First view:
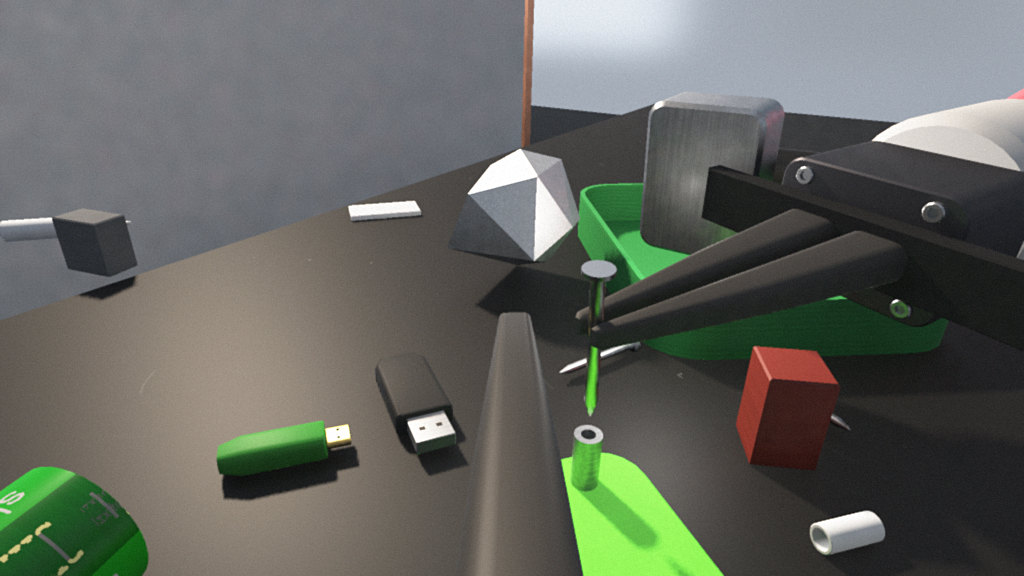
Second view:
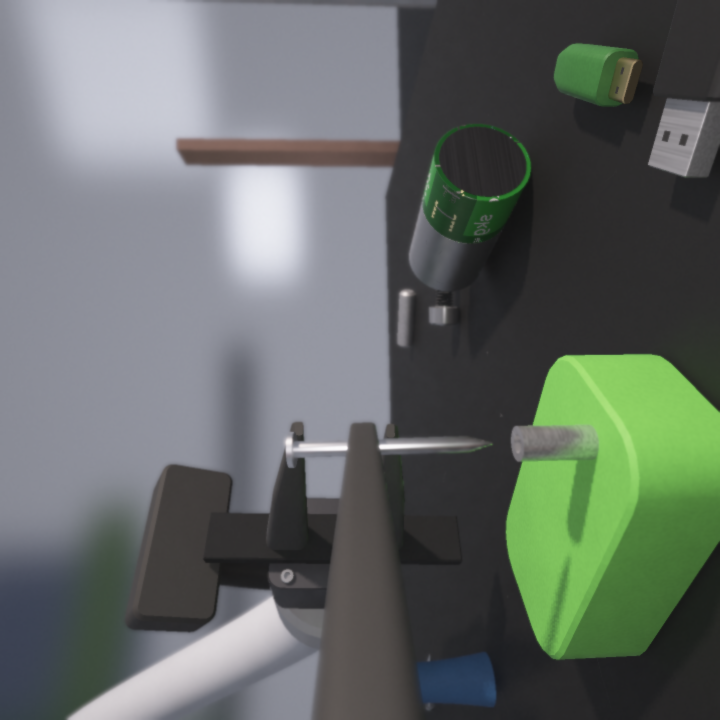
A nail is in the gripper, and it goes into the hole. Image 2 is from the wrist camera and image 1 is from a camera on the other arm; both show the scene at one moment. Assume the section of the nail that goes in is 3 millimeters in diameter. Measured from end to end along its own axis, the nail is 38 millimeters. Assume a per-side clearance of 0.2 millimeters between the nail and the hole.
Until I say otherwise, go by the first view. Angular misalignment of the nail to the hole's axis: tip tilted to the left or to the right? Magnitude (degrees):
1° right

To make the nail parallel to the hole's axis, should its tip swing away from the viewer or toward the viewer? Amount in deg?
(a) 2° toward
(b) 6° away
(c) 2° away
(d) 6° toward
d

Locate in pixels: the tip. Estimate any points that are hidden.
(590, 415)

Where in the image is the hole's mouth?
(588, 434)

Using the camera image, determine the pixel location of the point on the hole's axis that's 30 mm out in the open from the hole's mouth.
(599, 317)

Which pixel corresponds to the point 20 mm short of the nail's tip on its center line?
(594, 343)

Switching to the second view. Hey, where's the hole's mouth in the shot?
(517, 443)

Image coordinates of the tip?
(492, 443)

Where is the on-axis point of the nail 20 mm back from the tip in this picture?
(384, 446)

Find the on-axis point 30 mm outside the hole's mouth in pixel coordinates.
(356, 447)

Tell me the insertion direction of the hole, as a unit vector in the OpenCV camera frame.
[1.00, -0.01, 0.06]

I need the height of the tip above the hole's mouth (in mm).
5

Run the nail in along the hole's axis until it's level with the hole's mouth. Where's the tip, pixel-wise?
(518, 442)

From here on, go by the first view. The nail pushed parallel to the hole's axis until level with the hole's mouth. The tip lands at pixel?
(588, 433)

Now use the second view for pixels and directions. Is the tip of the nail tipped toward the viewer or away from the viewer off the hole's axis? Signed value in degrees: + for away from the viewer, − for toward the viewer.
-7

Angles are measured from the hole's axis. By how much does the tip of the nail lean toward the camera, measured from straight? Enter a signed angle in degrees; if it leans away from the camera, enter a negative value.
7°
